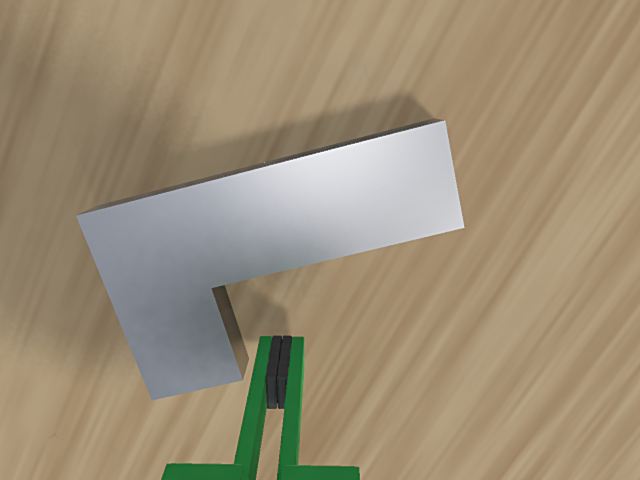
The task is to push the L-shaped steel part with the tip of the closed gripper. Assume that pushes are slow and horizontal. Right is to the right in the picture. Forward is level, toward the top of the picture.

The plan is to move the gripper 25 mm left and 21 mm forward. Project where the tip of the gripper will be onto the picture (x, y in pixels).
(177, 268)

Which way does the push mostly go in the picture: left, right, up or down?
left

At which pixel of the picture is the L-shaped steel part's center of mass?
(251, 245)

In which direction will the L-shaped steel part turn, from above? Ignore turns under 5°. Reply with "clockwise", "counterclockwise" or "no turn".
clockwise
